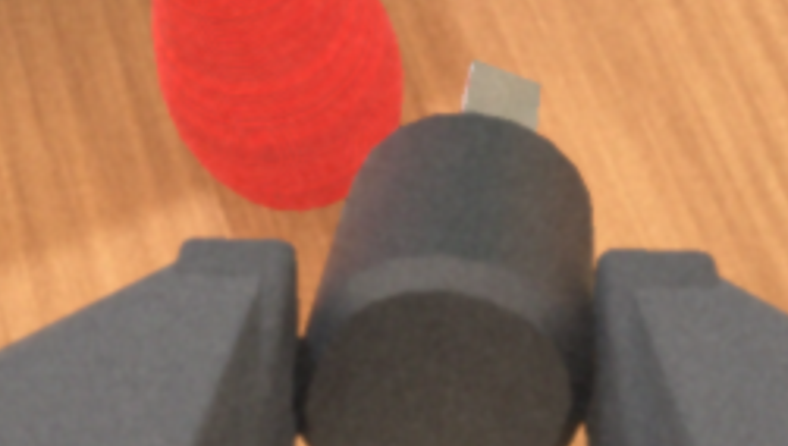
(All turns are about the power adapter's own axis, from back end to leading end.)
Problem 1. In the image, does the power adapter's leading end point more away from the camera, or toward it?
Away

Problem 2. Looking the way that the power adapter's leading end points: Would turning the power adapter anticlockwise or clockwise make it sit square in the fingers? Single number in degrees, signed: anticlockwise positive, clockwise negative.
+19
